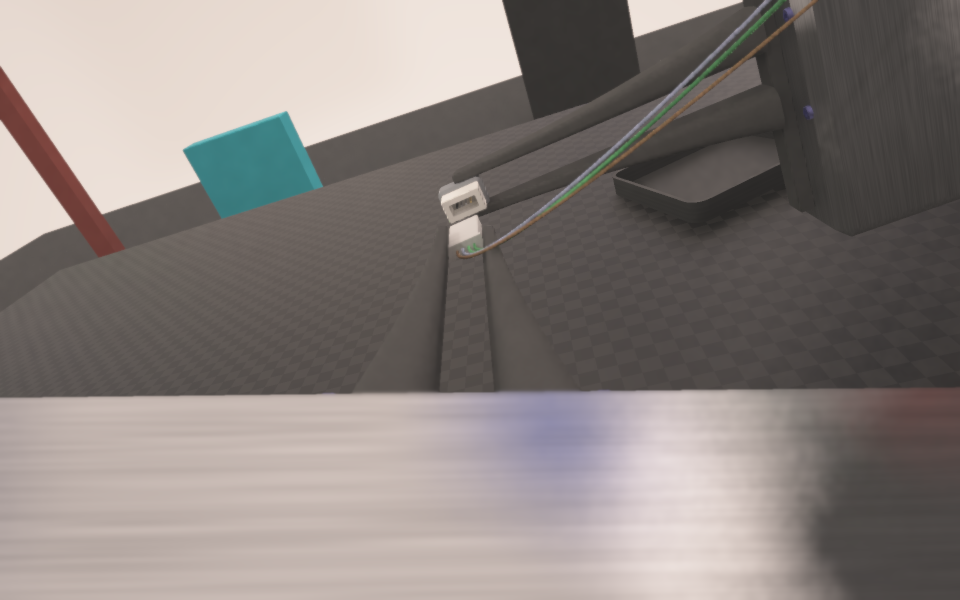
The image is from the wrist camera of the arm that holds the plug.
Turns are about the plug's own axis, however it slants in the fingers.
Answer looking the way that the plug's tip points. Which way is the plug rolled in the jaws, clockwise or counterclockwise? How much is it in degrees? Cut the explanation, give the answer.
24° counterclockwise
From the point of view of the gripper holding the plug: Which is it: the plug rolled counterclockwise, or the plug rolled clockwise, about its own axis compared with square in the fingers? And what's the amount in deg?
24° counterclockwise
